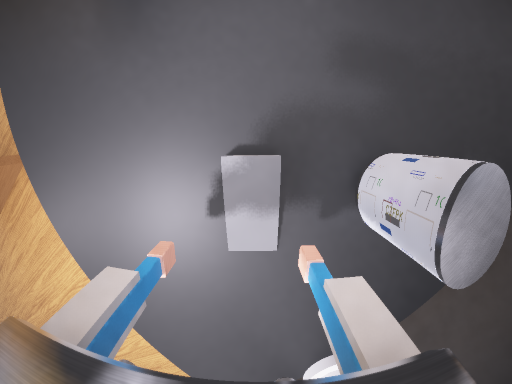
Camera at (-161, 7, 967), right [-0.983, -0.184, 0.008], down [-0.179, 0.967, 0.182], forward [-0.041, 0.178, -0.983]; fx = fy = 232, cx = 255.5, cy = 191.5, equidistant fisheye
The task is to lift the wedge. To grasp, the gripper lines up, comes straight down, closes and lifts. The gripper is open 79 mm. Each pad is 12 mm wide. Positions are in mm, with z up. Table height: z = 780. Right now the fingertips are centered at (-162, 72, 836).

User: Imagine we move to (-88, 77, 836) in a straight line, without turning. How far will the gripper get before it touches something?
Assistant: All the way
